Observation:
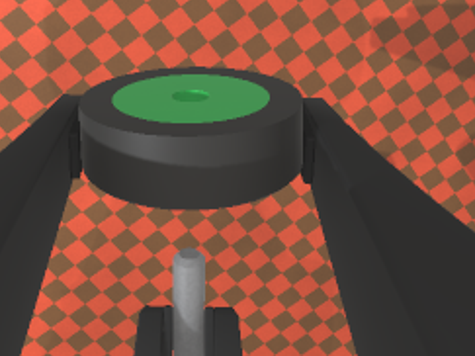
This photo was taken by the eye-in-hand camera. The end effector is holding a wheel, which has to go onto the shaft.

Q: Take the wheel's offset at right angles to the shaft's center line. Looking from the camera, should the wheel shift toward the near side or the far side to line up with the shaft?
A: Far side
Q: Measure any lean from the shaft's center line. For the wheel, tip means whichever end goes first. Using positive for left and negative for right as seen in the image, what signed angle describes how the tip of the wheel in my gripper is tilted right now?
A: -2°
